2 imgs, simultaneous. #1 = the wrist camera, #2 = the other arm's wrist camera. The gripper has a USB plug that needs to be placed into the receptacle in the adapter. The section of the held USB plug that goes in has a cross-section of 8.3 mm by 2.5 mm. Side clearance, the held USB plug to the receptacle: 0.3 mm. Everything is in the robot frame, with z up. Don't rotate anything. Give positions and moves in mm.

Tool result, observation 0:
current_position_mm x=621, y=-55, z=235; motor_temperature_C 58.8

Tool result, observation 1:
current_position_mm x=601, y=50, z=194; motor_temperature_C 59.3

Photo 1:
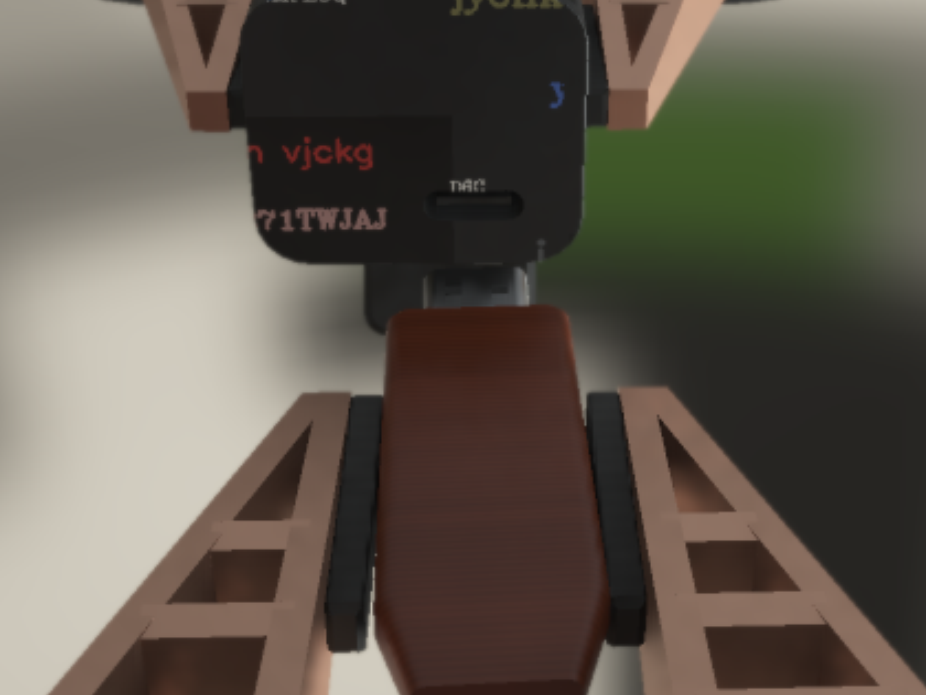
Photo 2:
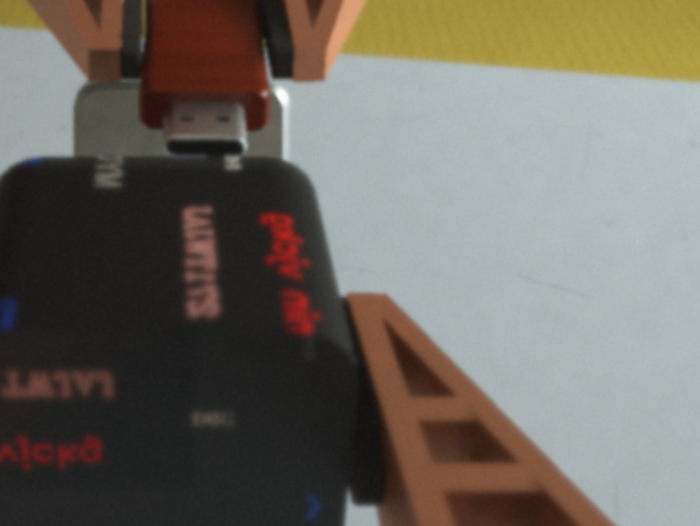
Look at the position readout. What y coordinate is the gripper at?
50
